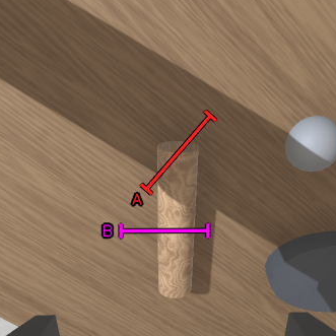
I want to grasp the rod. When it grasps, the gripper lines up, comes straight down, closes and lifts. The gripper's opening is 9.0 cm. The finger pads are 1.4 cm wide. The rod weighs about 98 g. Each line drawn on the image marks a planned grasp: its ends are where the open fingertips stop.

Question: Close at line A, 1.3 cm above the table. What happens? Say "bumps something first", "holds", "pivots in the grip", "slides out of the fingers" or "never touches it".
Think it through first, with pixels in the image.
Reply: Open fingertips: (146, 189) and (210, 115)
Way in: clear.
The fingers overlap it by 2.3 cm from their tips.
They meet a corner or a slope.
That's too steep for friction to hold.
Answer: slides out of the fingers
